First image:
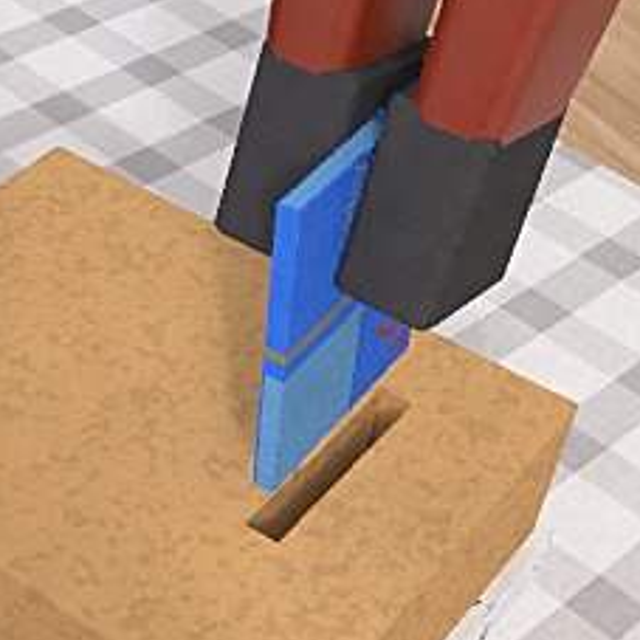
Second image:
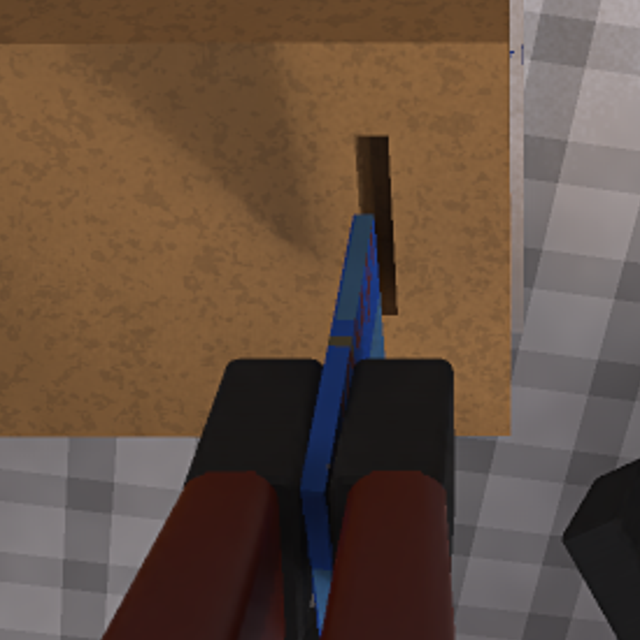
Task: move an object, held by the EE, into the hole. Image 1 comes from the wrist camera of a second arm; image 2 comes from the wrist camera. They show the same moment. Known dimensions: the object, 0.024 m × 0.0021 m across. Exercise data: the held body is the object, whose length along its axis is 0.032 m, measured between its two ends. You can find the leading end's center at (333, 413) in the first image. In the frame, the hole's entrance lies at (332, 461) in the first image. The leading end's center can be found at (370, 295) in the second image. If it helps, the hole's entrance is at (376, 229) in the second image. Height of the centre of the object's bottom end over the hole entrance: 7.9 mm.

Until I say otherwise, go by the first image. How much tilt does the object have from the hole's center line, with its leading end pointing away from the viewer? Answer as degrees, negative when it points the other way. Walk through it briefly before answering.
If it were straight, the object would be seen about 49° from end-on
It's seen about 45° from end-on
Its rear end leans 49 - 45 = 4° toward the viewer, so its leading end points away from the viewer
Answer: 4
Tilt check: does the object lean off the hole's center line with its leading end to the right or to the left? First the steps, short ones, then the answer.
Leading end at (333, 413)
30 mm back along its center line: (367, 152)
If it were straight, that would be at (395, 143)
The difference has a component of 25.8 px to the left
At about 12.42 px/mm, that's 25.8 / 12.42 = 2.1 mm
Its rear end leans asin(2.1 / 30) = 4° that way, so its leading end points to the right
Answer: right
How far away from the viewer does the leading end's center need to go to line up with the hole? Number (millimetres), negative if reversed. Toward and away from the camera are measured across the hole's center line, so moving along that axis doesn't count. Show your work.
The first image: leading end at (333, 413), hole at (332, 461)
The second image: leading end at (370, 295), hole at (376, 229)
Let g be the gap along the axis, d the offset away from the first image's camera, and s the offset to the right in the first image
s ≈ -0.9 mm
In the first image it looks 4.4 mm out along the axis: 0.74 g + 0.68 d = 4.4
In the second image it looks 6.9 mm out along the axis: 0.65 g - 0.65 d - 0.4 s = 6.9
Solving: g = 7.9 mm, d = -2.1 mm
Answer: 2.1
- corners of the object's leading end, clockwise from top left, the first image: (389, 339), (408, 348), (272, 495), (252, 484)
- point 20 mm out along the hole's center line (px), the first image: (370, 301)
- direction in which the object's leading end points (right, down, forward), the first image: [0.01, 0.71, 0.70]
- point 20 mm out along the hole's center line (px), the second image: (358, 364)
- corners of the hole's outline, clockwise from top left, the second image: (354, 135), (388, 135), (397, 315), (366, 315)
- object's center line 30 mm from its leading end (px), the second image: (326, 558)
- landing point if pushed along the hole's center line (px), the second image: (377, 245)
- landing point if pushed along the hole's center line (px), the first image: (319, 474)
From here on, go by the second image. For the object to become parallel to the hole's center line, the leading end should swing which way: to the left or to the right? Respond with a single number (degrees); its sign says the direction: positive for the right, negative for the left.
-1
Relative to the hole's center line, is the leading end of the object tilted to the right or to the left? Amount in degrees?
right, 1°
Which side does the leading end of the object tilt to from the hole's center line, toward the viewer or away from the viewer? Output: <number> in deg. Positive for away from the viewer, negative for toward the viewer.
-5
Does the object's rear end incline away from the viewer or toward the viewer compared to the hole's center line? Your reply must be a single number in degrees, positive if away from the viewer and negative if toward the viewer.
5
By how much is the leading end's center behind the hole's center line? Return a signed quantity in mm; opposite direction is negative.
2.3
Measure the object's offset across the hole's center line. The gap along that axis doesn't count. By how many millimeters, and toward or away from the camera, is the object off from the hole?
2.3 mm away from the camera.
